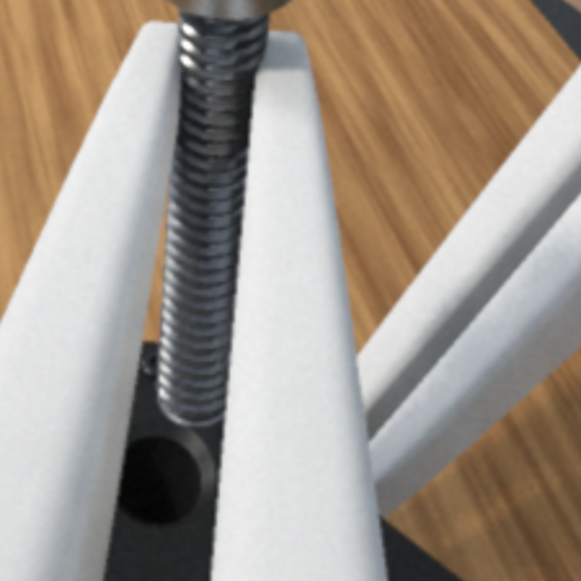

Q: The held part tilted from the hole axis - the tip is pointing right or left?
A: right
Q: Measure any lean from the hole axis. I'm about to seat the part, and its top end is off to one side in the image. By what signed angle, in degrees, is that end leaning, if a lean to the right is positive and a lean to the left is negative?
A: -10°
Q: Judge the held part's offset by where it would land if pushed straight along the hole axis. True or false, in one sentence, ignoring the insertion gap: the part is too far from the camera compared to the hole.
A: True, it is too far from the camera.
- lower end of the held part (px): (197, 394)
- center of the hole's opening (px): (159, 471)
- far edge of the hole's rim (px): (172, 431)
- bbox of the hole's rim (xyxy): [114, 428, 204, 517]
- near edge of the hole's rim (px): (146, 514)
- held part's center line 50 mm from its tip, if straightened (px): (281, 122)
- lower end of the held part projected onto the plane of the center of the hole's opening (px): (179, 451)
